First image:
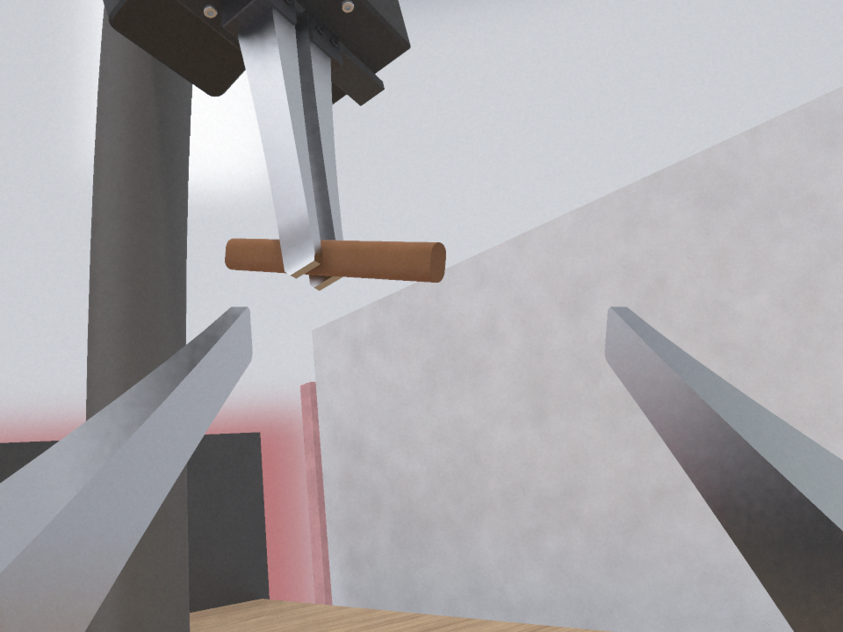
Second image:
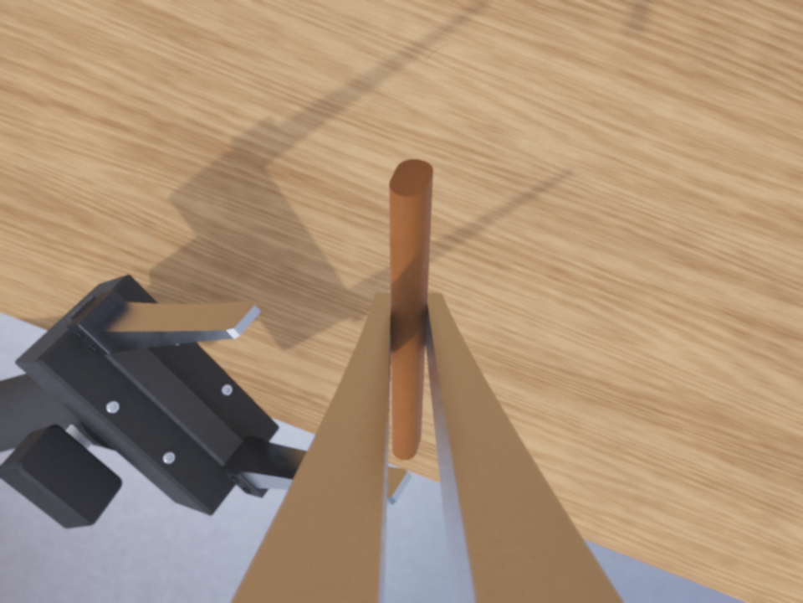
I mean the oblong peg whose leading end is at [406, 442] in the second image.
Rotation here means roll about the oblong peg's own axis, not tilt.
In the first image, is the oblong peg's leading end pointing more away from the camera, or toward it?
Toward

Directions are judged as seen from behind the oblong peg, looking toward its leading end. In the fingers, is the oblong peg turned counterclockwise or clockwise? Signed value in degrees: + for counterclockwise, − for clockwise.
-16

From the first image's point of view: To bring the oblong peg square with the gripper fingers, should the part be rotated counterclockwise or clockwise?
Clockwise

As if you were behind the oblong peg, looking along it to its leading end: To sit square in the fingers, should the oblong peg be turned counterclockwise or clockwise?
Counterclockwise
